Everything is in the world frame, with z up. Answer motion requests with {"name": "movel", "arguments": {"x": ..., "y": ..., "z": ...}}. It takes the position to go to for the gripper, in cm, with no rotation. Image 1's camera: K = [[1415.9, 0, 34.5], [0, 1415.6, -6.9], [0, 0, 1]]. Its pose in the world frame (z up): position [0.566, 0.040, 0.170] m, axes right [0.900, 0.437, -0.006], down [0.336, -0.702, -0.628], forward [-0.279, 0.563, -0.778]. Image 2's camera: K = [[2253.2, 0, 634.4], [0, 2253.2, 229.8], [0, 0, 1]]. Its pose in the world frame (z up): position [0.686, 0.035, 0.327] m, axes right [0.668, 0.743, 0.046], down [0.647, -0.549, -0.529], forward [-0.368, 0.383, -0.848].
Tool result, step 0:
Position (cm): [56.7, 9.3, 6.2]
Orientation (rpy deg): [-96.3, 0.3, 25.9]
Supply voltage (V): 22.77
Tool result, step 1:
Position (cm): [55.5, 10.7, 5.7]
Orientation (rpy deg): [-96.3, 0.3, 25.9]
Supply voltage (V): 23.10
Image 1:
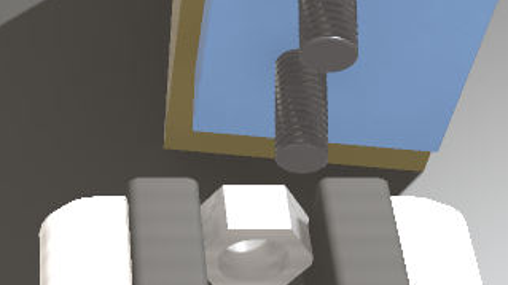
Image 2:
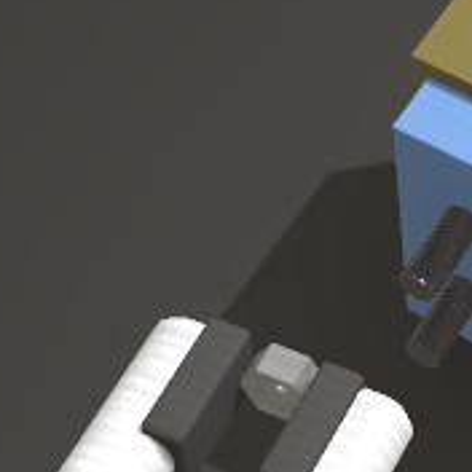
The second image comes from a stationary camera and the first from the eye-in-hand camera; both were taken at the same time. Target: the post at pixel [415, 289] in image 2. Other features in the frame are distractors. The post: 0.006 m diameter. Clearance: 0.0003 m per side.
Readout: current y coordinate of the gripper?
10.7 cm

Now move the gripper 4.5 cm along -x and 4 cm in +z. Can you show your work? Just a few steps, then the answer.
Now at [55.5, 10.7, 5.7]
Move by [-4.5, 0.0, 4.0]
x: 55.5 - 4.5 = 51.0
y: 10.7 + 0.0 = 10.7
z: 5.7 + 4.0 = 9.7
Final answer: {"name": "movel", "arguments": {"x": 51.0, "y": 10.7, "z": 9.7}}

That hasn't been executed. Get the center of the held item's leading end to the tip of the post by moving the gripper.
{"name": "movel", "arguments": {"x": 55.6, "y": 12.8, "z": 5.7}}
